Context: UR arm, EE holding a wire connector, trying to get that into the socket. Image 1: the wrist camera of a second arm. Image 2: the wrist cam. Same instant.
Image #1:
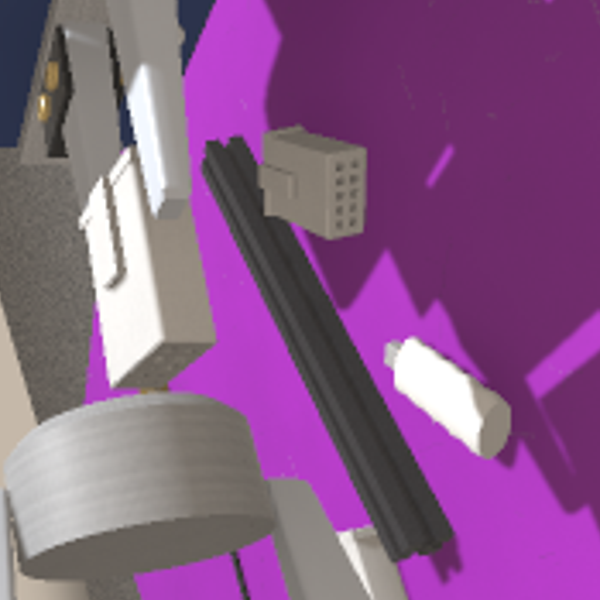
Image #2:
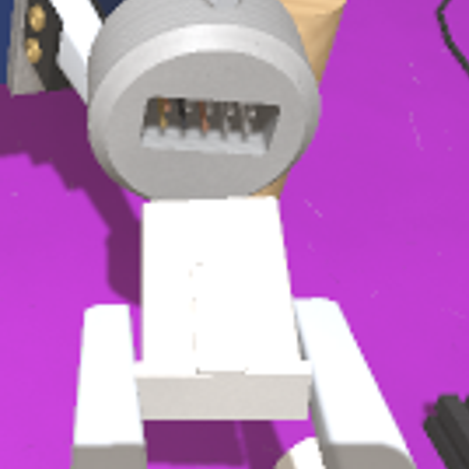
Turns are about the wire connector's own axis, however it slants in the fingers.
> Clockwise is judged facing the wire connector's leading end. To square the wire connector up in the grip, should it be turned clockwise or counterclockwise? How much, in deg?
Counterclockwise, 6.8°
